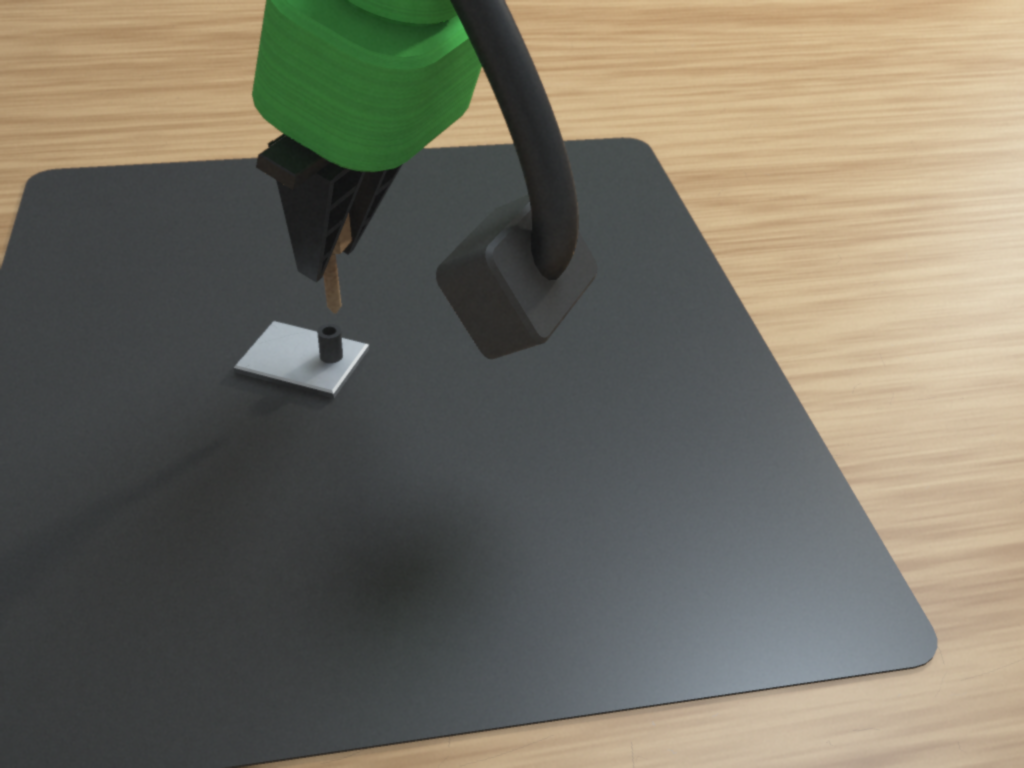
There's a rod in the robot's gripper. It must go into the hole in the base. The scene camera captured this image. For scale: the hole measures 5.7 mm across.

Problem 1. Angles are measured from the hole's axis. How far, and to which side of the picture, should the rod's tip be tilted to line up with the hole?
2° to the left
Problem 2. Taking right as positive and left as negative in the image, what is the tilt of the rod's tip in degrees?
2°
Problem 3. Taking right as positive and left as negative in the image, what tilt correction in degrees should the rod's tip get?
-2°
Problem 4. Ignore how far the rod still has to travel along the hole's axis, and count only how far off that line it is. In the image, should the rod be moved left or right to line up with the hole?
Left
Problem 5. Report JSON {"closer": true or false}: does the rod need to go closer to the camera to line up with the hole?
{"closer": false}
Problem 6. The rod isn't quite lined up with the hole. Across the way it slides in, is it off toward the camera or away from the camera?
toward
